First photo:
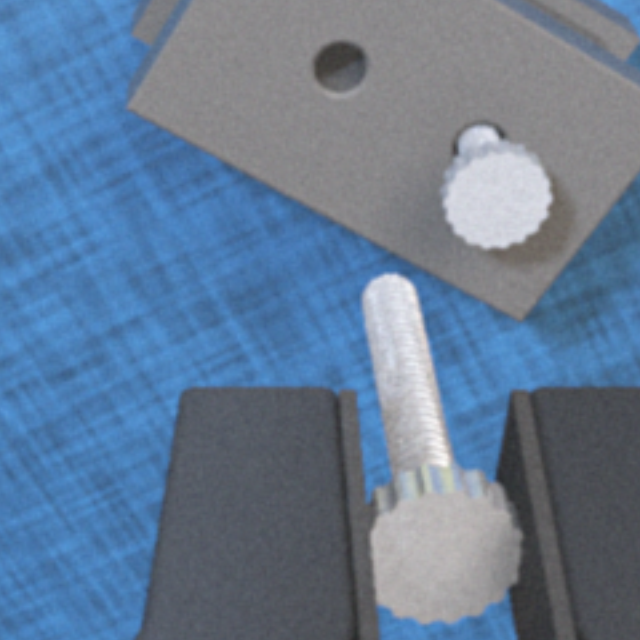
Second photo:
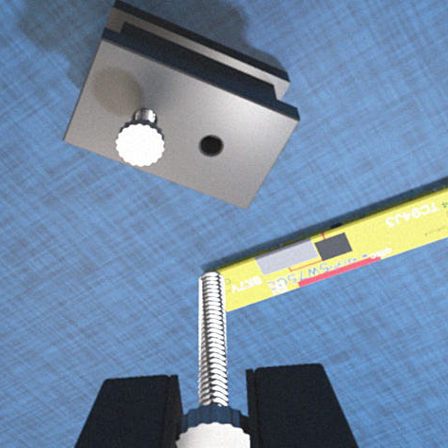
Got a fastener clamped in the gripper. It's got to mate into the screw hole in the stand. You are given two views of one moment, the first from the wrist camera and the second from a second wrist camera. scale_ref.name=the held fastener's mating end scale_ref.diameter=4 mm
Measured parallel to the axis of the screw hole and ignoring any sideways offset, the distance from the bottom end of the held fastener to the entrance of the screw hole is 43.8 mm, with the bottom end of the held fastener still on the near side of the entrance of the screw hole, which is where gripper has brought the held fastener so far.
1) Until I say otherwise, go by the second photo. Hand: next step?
It's lined up and straight, so push it straight in.
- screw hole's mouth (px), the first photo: (340, 69)
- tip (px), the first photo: (388, 297)
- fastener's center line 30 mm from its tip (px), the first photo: (439, 548)
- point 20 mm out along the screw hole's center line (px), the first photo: (358, 160)
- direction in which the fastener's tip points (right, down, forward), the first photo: [0.00, -0.53, 0.85]
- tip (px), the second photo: (211, 278)
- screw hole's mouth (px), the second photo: (211, 145)
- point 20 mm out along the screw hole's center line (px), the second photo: (211, 196)
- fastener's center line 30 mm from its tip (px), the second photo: (214, 440)
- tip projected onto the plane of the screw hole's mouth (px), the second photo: (210, 146)
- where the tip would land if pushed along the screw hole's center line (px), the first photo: (343, 68)
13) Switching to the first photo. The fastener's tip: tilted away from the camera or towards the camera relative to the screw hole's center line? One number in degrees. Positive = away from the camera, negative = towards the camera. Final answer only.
0
